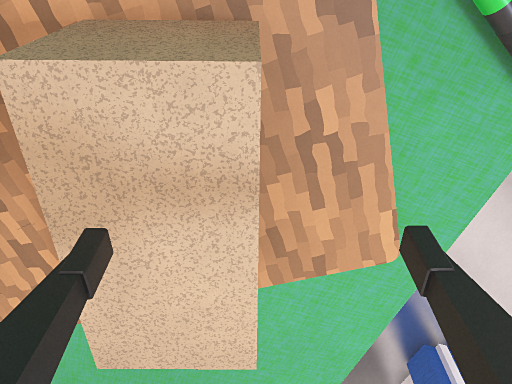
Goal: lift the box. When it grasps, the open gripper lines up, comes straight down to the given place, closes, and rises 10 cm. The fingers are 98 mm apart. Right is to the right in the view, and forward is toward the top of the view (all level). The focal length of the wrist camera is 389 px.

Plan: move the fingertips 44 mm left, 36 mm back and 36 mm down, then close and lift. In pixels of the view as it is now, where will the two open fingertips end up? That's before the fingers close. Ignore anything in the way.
(55, 252) and (265, 250)

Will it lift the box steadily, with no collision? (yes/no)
yes
